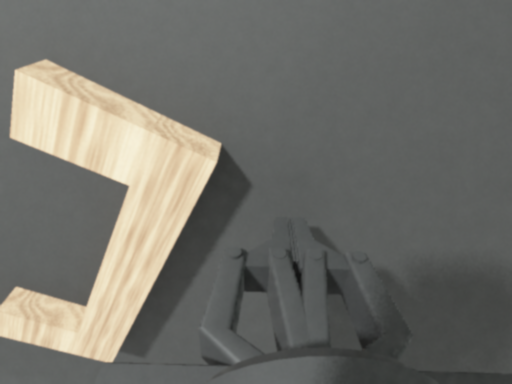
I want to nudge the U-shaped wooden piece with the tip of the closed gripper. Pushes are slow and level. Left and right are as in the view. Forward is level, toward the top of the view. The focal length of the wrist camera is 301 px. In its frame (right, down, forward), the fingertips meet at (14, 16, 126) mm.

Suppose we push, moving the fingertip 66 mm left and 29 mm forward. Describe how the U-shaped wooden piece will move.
It slides, and turns counterclockwise by about 20° (seen from above).

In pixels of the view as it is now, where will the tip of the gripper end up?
(113, 169)

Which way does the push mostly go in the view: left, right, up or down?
left
